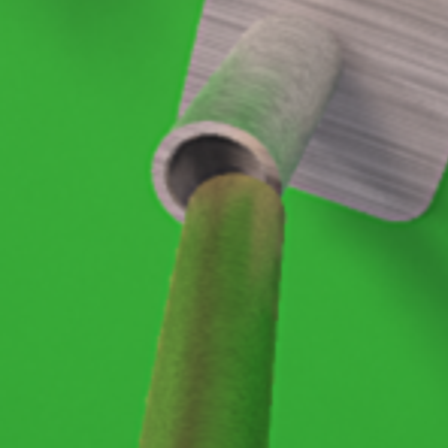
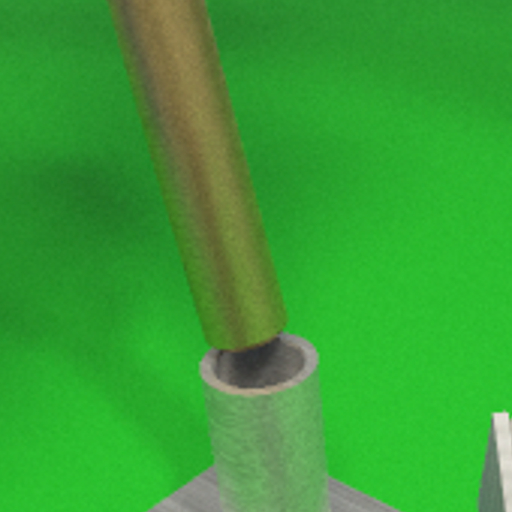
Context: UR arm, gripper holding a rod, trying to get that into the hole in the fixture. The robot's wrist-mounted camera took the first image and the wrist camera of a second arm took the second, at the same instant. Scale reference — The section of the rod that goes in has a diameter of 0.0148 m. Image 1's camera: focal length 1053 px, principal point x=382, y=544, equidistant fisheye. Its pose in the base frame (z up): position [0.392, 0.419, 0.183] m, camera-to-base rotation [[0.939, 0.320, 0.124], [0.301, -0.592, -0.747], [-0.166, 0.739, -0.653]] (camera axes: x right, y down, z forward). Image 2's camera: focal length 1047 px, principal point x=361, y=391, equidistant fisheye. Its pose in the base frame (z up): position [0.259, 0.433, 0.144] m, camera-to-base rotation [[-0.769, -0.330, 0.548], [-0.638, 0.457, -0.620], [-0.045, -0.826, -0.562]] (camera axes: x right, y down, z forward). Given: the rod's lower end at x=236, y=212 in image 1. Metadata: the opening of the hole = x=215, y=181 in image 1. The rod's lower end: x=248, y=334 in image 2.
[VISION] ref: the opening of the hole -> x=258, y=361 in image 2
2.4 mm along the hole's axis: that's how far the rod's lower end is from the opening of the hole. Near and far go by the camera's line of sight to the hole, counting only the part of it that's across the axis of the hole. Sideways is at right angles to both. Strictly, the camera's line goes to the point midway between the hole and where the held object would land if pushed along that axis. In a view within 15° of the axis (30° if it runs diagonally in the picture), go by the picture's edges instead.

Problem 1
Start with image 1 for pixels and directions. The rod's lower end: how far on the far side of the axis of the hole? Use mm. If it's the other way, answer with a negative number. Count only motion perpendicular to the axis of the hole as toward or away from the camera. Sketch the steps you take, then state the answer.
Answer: Image 1: tip at x=236, y=212, hole at x=215, y=181
Image 2: tip at x=248, y=334, hole at x=258, y=361
Let g be the gap along the axis, d the offset away from image 1's camera, and s the offset to the right in image 1
s ≈ 5.0 mm
In image 1 it looks 2.5 mm out along the axis: 0.56 g + 0.83 d - 0.02 s = 2.5
In image 2 it looks 4.8 mm out along the axis: 0.85 g + 0.26 d + 0.46 s = 4.8
Solving: g = 2.5 mm, d = 1.4 mm
Answer: 1.4
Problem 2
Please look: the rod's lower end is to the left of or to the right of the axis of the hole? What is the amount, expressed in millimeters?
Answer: 5.0 mm right
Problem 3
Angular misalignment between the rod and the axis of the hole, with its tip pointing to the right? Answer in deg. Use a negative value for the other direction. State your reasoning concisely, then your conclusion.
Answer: Tip at x=236, y=212
30 mm back along its center line: x=218, y=338
If it were straight, that would be at x=173, y=331
The difference has a component of 42.7 px to the right
At about 7.8 px/mm, that's 42.7 / 7.8 = 5.5 mm
Its tail end leans asin(5.5 / 30) = 11° that way, so its tip points to the left
Answer: -11
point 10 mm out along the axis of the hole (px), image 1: x=195, y=214
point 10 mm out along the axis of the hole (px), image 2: x=252, y=310
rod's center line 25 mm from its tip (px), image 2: x=210, y=199
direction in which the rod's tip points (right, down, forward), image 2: [0.21, 0.86, 0.46]
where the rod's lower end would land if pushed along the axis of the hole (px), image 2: x=249, y=347
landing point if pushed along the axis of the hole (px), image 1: x=240, y=204
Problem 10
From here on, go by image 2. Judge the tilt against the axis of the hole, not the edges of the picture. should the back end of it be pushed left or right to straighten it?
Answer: right
